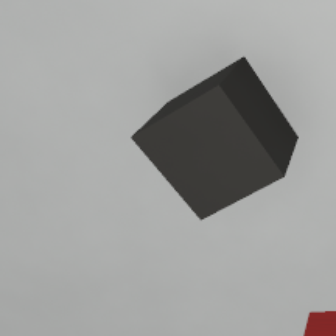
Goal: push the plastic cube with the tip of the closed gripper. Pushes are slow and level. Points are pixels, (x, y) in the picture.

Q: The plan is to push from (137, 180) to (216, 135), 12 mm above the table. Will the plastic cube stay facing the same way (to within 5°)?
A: Yes.
